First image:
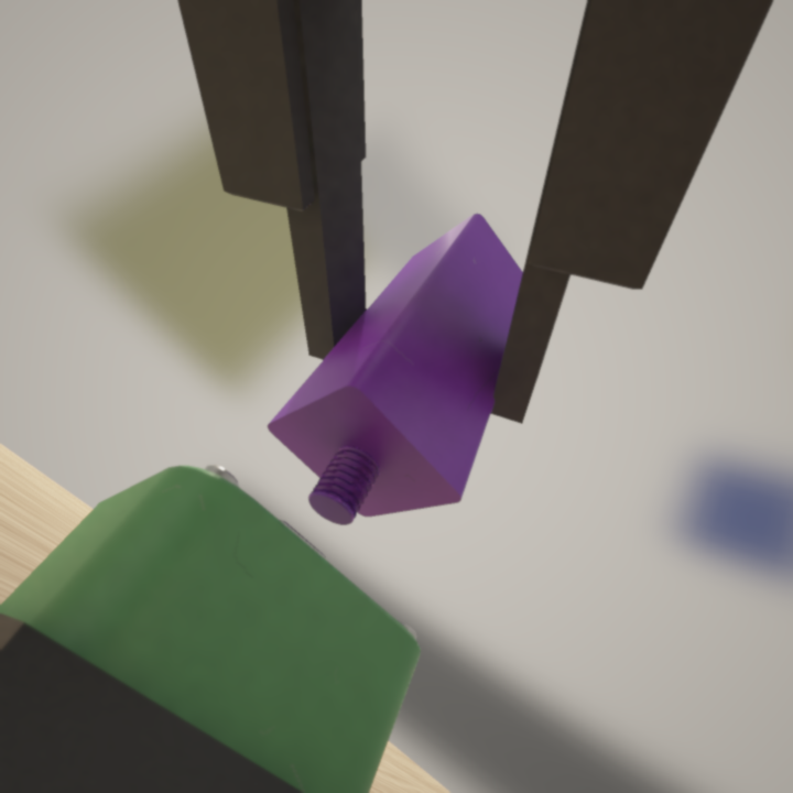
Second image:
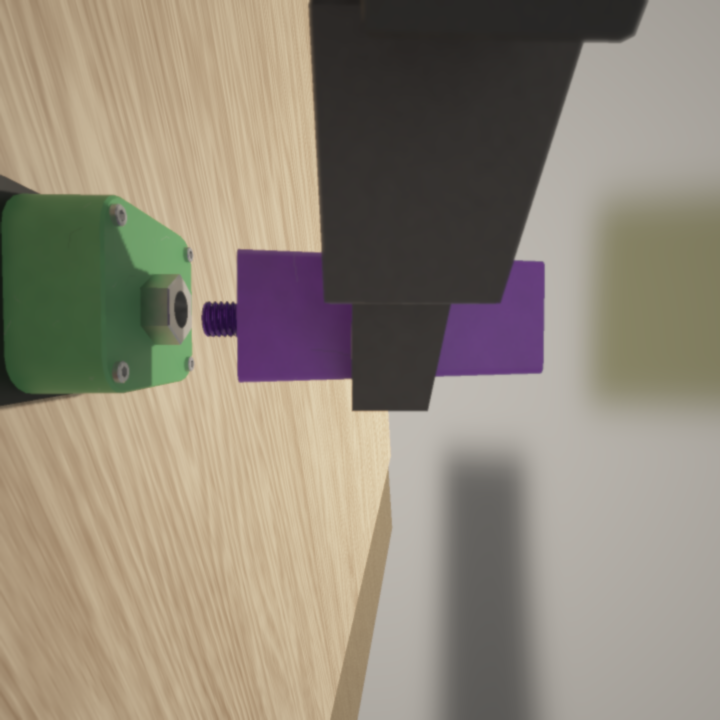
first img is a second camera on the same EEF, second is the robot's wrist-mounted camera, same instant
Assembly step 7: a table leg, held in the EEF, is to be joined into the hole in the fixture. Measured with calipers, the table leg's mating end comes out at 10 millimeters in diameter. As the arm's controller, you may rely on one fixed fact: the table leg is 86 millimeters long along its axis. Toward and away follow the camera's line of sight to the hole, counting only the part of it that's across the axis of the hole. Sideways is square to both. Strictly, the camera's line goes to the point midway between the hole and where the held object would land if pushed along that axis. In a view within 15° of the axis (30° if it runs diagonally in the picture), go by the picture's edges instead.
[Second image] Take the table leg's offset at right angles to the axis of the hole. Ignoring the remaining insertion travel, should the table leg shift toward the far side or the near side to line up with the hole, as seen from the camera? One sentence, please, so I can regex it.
It should shift toward the far side.

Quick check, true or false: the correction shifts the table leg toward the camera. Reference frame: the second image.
False

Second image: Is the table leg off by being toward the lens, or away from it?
Toward the lens, 5 mm.

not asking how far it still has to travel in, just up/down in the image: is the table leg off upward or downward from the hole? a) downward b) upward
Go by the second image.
a
